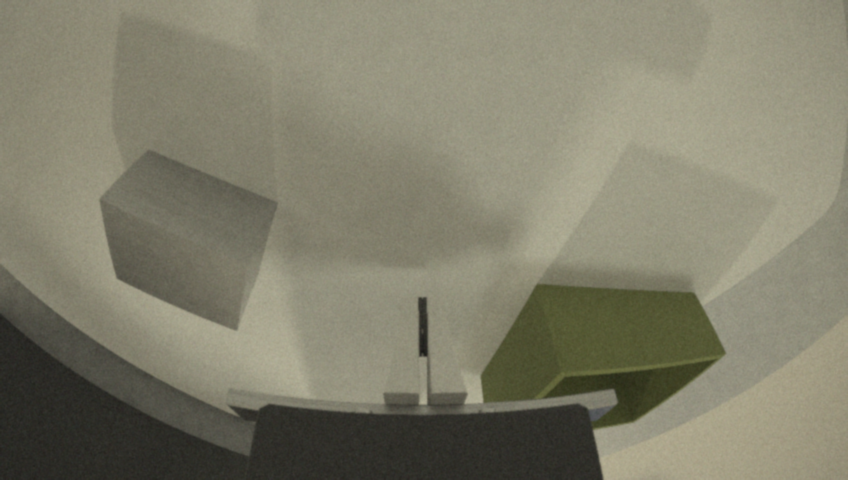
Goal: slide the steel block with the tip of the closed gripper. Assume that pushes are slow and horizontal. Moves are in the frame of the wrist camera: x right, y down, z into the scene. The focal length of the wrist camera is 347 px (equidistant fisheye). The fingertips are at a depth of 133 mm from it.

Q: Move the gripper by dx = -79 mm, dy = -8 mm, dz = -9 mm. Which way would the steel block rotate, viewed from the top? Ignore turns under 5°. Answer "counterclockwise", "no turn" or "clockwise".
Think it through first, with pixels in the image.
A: The push goes from [422, 300] to [226, 277].
In the image, it goes mostly left.
The center of mass is at [187, 242].
The push's line passes below the center of mass.
Pushing left, below the center of mass, turns it clockwise.
Answer: clockwise

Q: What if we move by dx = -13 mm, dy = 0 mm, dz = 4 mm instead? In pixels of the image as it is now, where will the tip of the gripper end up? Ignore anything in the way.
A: [390, 299]

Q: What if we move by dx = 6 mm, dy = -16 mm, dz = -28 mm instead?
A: [442, 265]

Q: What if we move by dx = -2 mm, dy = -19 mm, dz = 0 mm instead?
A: [417, 251]
